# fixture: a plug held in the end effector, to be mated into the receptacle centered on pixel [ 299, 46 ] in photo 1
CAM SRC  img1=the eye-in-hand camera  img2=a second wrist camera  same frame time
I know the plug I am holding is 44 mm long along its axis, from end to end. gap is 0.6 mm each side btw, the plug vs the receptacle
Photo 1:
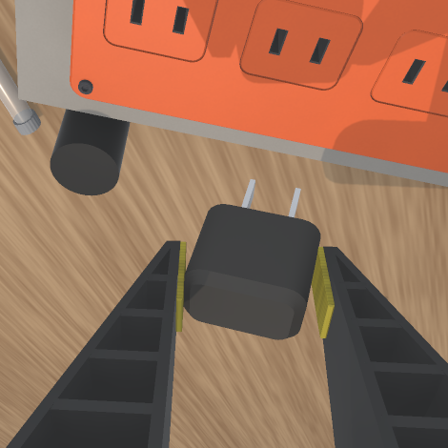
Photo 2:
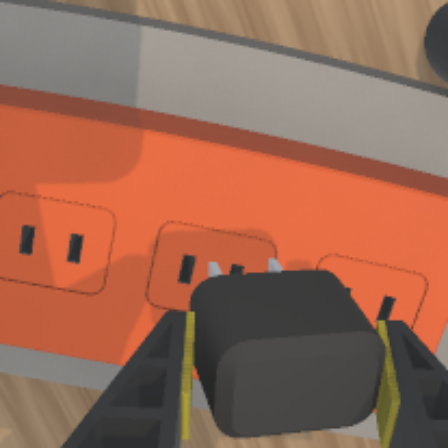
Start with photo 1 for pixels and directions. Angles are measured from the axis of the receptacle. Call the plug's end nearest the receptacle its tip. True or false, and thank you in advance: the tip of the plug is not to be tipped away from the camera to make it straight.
True
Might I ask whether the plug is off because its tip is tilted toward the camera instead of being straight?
No
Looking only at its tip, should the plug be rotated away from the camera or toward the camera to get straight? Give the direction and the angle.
Toward the camera, 4.2°
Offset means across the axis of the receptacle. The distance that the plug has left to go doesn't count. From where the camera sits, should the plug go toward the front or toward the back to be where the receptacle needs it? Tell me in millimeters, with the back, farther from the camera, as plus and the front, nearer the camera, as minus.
-18.3 mm
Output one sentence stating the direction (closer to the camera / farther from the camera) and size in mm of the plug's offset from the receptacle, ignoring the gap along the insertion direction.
The plug is 18.3 mm farther from the camera.
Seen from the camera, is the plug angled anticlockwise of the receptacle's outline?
Yes
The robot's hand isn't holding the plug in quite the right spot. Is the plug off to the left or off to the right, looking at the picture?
It's off to the left.
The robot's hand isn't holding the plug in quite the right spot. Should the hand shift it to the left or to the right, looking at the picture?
It should shift it to the right.
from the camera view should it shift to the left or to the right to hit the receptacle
to the right
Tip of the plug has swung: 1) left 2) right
2
